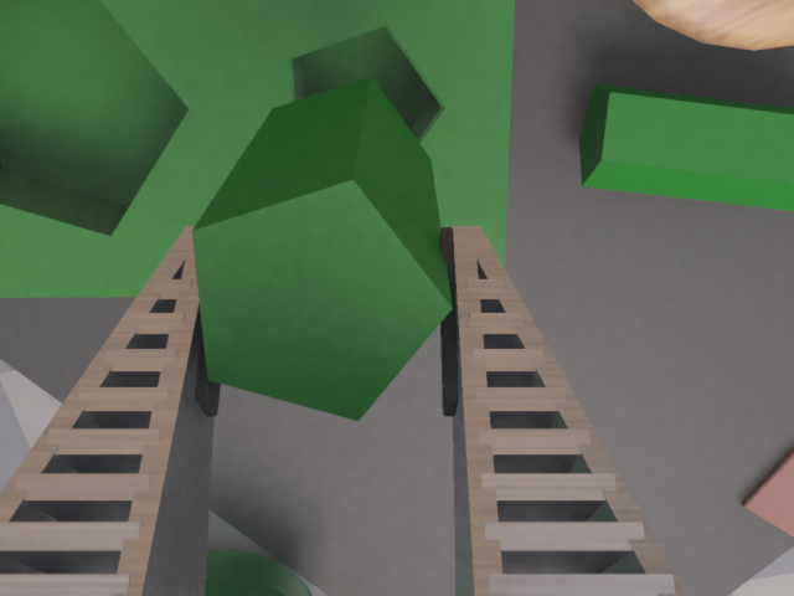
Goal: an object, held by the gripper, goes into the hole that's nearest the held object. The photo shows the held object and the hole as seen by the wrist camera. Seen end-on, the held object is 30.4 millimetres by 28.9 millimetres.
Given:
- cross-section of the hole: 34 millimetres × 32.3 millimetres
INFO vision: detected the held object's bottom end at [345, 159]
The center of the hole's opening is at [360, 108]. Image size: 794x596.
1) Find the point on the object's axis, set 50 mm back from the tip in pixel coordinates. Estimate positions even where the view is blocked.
[323, 258]

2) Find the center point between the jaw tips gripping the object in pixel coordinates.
[335, 238]

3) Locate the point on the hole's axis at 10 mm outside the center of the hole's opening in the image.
[358, 115]

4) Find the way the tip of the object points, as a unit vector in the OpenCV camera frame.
[0.00, -0.41, 0.91]

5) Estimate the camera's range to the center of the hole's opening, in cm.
18.7 cm

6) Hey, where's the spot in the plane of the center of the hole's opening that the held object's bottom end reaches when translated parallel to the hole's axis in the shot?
[353, 129]

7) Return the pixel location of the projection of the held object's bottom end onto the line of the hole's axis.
[353, 133]

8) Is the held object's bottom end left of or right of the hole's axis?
left

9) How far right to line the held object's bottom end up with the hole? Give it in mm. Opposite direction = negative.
2

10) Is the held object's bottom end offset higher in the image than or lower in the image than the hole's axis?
lower

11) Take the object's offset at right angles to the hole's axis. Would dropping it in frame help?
No

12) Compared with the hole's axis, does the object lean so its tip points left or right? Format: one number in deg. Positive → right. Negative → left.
0

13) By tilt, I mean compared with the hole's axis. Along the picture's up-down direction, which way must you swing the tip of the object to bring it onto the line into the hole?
Downward

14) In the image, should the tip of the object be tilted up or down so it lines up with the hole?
down
